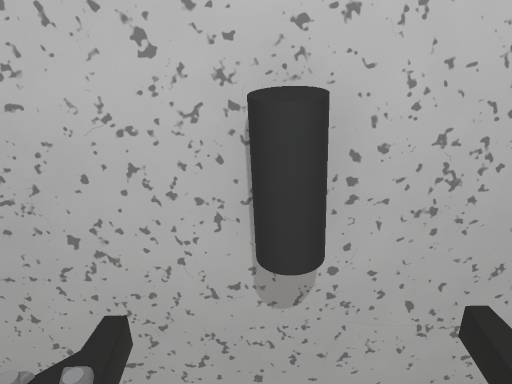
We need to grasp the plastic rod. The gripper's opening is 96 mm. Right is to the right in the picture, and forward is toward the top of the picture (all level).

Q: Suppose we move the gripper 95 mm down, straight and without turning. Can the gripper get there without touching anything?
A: Yes

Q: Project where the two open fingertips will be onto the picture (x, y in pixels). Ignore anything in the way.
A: (182, 193) and (371, 187)

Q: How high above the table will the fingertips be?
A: 20 mm

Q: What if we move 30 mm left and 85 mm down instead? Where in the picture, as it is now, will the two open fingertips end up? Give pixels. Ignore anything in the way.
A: (116, 201) and (315, 196)

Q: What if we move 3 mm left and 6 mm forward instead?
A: (116, 315) and (454, 306)
